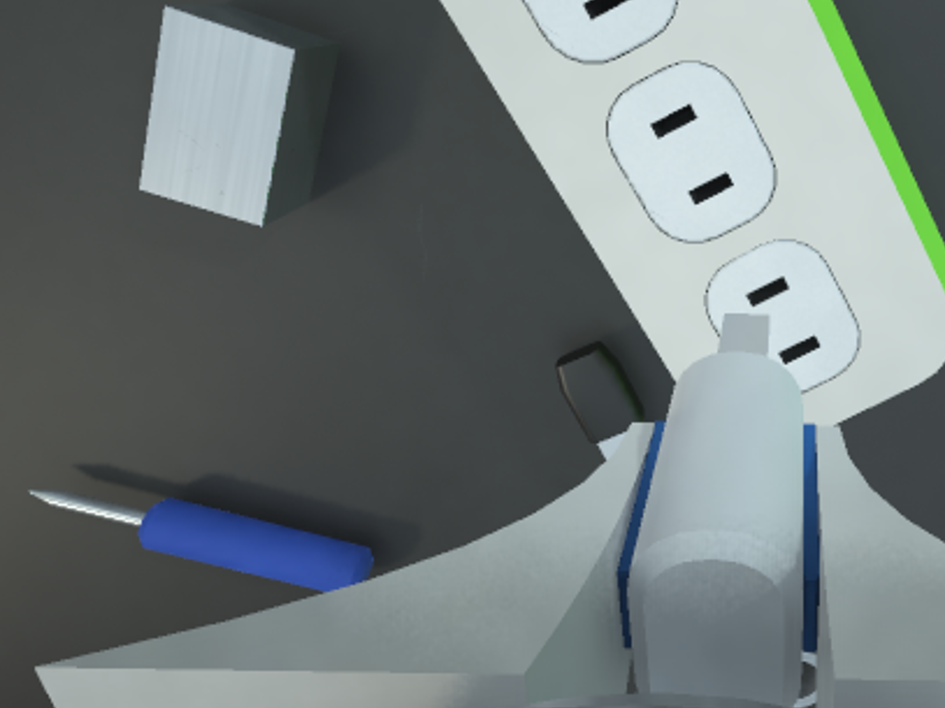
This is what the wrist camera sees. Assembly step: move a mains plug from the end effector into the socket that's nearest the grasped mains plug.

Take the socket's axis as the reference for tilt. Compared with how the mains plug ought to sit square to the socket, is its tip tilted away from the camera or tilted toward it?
Toward it
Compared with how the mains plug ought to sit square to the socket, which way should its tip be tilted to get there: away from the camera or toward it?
Away from the camera
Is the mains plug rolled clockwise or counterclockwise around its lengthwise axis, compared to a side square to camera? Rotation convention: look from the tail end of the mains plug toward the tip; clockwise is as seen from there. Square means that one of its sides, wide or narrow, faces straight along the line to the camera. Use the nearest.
Counterclockwise
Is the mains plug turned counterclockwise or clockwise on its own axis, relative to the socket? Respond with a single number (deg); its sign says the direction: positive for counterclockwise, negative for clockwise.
-27.3
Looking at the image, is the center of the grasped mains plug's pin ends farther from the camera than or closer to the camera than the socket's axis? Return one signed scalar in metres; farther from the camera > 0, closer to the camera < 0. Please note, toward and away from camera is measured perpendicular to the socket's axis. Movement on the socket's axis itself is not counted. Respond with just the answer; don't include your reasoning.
-0.008
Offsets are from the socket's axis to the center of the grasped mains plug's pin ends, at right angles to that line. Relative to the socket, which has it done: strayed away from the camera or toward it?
toward
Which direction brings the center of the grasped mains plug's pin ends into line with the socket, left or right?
Right
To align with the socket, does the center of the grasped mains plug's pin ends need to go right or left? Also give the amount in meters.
Right, 0.006 m
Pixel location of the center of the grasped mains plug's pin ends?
(747, 357)
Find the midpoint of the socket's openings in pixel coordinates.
(783, 321)
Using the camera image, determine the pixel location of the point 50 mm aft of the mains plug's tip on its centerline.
(717, 635)
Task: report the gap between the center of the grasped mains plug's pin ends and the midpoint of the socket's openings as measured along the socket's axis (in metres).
0.032 m
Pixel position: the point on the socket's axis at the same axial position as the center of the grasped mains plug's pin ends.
(798, 401)
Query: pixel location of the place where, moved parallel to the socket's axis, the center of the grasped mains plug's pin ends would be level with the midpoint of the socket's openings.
(742, 284)
